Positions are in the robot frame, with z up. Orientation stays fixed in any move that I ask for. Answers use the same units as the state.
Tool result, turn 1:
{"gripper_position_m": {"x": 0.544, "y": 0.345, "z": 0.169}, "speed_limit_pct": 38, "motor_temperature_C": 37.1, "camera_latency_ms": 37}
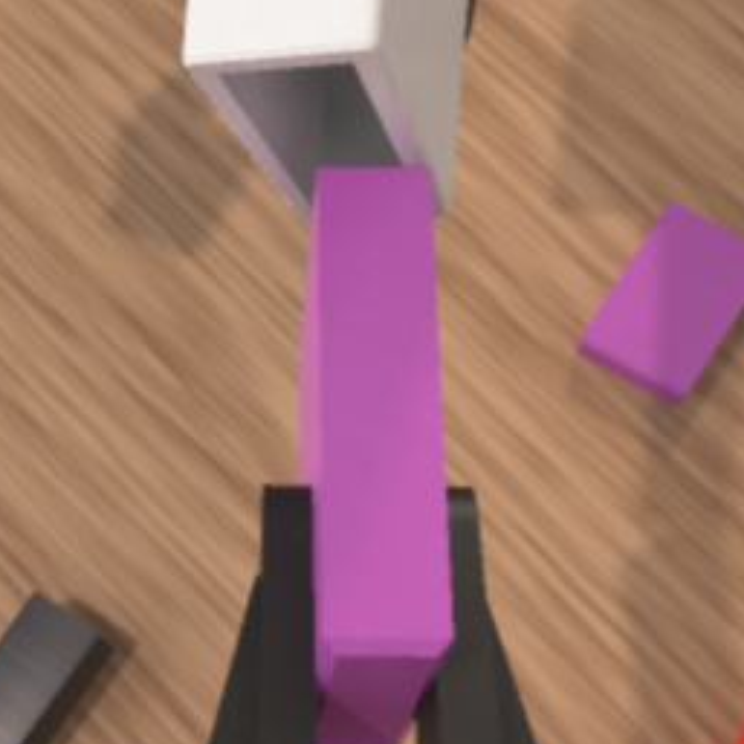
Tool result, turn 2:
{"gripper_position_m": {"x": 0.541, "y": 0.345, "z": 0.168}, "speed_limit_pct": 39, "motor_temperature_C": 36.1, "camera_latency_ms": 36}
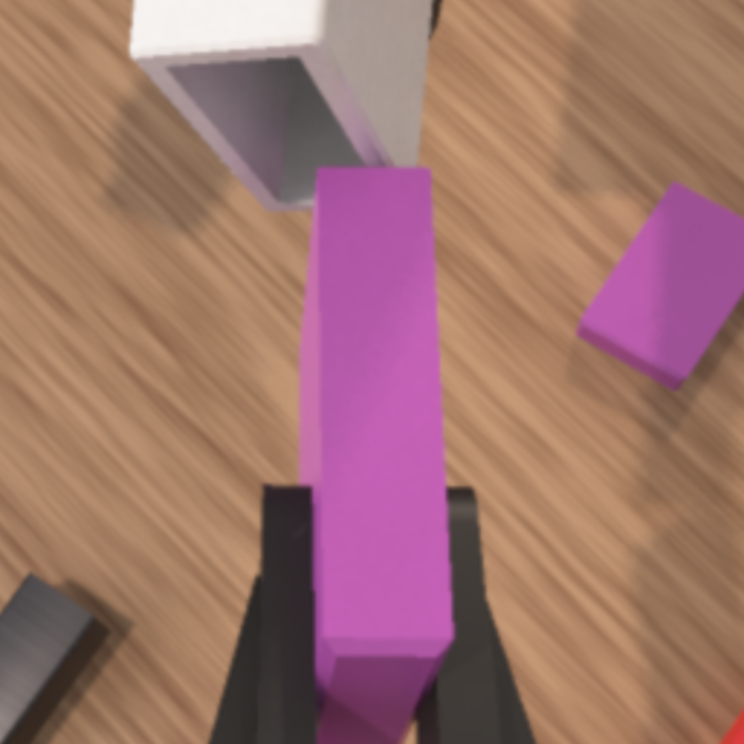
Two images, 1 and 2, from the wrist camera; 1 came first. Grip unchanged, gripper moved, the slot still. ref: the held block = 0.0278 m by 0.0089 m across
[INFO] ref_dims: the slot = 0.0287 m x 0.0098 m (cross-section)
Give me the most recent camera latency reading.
36 ms
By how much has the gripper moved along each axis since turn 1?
{"x": -0.003, "y": 0.000, "z": -0.001}
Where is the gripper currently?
{"x": 0.541, "y": 0.345, "z": 0.168}
